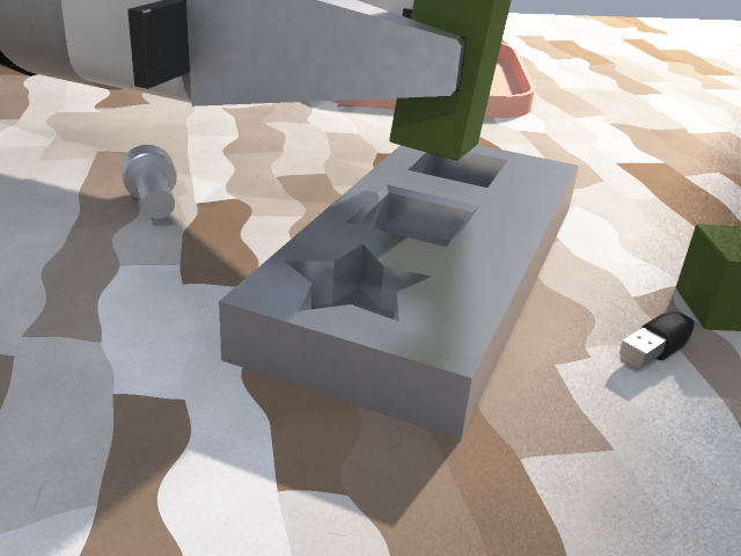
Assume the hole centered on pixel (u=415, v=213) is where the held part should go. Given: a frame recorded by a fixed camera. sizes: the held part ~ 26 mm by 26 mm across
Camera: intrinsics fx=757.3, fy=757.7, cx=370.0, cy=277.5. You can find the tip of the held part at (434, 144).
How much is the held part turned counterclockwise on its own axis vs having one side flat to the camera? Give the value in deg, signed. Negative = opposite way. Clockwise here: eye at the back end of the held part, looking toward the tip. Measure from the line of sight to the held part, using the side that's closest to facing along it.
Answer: -15
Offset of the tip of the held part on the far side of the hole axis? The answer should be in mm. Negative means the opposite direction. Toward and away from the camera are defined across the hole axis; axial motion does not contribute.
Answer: 23.2
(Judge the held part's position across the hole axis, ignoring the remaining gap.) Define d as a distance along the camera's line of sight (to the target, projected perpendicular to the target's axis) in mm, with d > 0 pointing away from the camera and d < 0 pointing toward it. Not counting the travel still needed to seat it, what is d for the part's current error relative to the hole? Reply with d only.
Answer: 23.2
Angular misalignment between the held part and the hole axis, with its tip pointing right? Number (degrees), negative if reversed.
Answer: -5
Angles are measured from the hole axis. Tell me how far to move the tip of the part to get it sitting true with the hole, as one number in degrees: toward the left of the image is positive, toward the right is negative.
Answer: -5°
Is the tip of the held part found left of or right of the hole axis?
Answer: right
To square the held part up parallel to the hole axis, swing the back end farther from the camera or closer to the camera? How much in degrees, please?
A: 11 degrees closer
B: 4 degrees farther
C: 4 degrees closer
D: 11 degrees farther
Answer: C
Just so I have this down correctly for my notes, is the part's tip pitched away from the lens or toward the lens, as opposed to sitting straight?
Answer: Toward
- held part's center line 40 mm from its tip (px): (457, 31)
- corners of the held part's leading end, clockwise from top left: (391, 142), (413, 129), (475, 145), (457, 160)
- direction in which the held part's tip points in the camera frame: [-0.16, 0.88, 0.44]
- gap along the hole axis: 17.5 mm
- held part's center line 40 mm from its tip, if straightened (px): (447, 31)
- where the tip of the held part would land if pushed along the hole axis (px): (429, 188)
